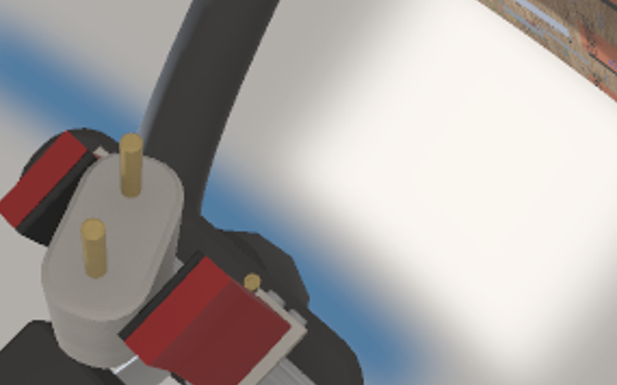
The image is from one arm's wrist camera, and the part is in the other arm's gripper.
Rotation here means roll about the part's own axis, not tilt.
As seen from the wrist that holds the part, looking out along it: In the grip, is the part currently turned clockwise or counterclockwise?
clockwise

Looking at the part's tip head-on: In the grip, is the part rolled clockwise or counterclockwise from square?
counterclockwise
